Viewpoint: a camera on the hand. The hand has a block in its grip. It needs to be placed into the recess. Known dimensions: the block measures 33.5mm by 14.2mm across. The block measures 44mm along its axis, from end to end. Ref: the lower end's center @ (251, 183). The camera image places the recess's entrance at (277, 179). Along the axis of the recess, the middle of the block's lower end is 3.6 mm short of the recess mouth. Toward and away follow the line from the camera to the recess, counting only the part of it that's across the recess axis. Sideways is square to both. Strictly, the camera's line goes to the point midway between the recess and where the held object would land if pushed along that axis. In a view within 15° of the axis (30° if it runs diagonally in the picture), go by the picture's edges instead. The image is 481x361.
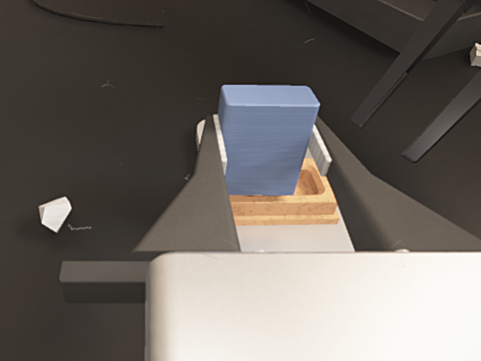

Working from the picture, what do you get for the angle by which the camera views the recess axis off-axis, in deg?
45 degrees

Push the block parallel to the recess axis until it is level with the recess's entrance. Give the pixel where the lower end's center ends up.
(249, 189)

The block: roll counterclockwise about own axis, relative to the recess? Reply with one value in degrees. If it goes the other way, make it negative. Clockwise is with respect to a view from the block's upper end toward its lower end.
-1

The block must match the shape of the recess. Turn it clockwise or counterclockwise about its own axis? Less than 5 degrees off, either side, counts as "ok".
ok

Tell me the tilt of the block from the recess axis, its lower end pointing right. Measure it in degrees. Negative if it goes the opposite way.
1

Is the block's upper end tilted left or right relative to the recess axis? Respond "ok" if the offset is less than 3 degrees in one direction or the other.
ok

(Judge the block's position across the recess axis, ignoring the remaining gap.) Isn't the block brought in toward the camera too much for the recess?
Yes

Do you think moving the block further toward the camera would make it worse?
Yes

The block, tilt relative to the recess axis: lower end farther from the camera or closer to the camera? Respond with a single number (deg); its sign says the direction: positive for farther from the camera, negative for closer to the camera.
-5

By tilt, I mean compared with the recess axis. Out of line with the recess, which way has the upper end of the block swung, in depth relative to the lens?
Away from the lens

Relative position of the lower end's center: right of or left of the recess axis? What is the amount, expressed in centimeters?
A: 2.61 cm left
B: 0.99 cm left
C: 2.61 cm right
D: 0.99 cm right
B

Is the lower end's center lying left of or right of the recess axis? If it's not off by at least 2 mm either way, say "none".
left

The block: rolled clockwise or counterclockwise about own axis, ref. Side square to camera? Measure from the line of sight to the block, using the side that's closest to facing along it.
counterclockwise
